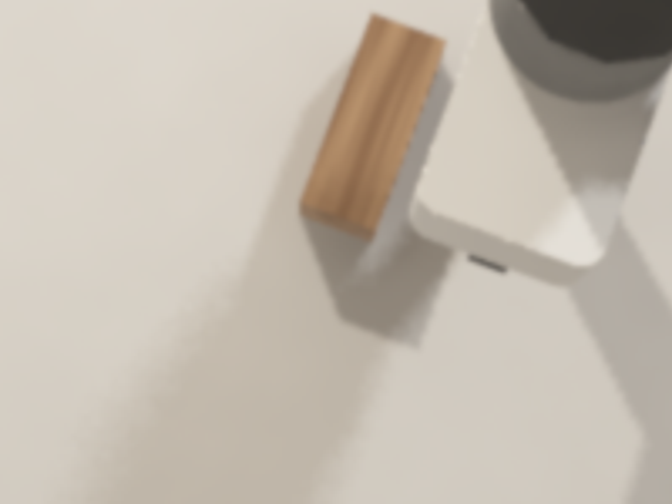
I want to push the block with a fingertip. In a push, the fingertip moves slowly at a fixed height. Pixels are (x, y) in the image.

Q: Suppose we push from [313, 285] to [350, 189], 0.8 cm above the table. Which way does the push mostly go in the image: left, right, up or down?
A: up

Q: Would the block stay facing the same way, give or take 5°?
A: Yes.
